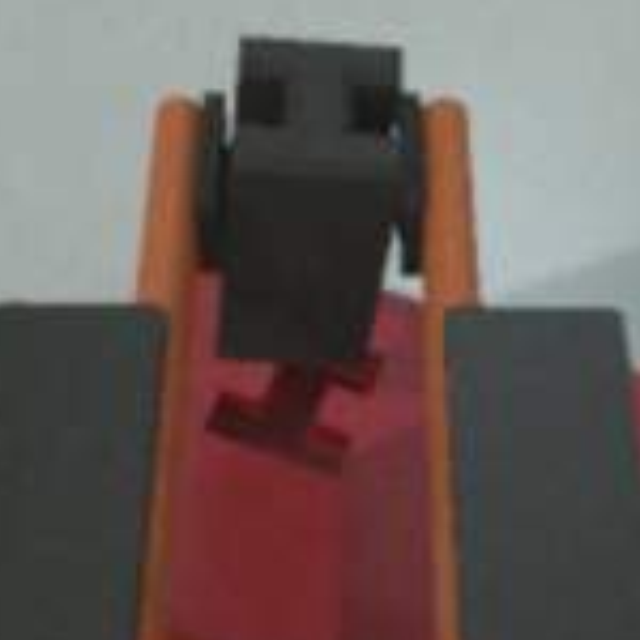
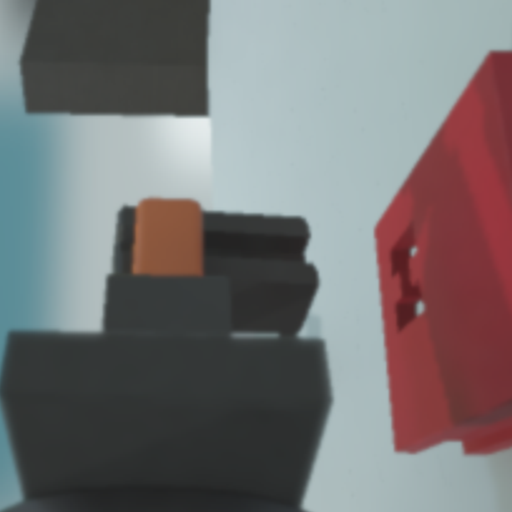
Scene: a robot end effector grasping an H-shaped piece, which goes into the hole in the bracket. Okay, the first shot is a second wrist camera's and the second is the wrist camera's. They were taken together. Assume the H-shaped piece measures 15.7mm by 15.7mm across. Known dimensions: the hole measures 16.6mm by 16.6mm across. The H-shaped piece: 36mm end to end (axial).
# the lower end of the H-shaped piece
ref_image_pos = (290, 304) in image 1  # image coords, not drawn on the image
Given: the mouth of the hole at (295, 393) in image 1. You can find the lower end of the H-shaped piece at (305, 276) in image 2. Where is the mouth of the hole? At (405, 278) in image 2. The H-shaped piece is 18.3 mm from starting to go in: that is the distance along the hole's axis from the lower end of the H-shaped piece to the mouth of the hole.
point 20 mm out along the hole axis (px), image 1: (291, 295)
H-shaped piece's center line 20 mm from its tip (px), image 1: (306, 197)
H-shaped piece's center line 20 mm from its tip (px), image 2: (199, 270)
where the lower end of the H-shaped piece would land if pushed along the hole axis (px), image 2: (405, 279)
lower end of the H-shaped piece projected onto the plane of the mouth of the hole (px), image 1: (294, 393)
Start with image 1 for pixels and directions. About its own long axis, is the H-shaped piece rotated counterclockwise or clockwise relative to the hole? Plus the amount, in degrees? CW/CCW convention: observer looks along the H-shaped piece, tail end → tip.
21 deg counterclockwise
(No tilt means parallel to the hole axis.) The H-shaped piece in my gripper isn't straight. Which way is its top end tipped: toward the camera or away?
Toward the camera.
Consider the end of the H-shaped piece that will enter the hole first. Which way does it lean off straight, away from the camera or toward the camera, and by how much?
Away from the camera, 3°
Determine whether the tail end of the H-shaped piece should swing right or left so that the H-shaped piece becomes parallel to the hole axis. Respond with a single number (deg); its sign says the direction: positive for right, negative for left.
-6
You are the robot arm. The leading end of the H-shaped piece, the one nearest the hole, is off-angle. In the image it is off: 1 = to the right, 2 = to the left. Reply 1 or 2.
2
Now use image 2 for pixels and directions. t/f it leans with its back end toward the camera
true
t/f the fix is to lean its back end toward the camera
false
